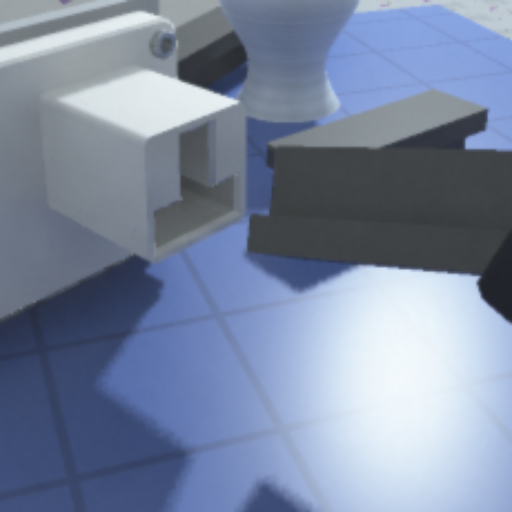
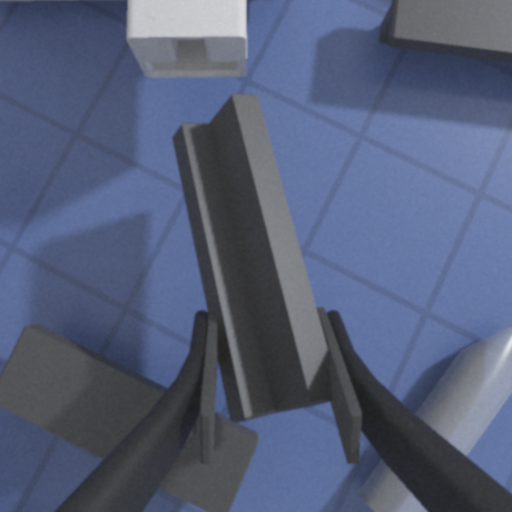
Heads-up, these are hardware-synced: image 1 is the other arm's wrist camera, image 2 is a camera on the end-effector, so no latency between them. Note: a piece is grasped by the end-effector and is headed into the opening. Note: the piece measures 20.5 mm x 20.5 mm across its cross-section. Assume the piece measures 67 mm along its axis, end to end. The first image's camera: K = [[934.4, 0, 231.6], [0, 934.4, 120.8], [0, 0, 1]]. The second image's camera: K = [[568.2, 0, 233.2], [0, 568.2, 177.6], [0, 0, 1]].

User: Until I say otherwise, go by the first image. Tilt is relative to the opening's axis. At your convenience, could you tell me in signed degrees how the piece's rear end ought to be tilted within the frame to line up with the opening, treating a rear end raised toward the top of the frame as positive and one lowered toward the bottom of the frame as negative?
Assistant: -17°
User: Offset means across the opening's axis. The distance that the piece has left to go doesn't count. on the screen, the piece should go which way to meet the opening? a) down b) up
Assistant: a
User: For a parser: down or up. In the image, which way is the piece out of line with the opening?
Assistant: up
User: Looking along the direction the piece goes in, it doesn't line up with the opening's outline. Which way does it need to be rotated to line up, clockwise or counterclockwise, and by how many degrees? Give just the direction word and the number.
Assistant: counterclockwise 29
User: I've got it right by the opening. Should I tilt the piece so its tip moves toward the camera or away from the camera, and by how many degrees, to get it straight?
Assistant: Tip away from the camera, 4°
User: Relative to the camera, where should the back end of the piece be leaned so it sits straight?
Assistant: Toward the camera
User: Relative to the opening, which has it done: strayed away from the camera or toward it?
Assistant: away
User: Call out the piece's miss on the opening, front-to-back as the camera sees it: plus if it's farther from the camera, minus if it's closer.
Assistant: +8.2 mm
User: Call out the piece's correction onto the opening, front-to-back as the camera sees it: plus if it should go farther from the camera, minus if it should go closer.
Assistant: -8.2 mm
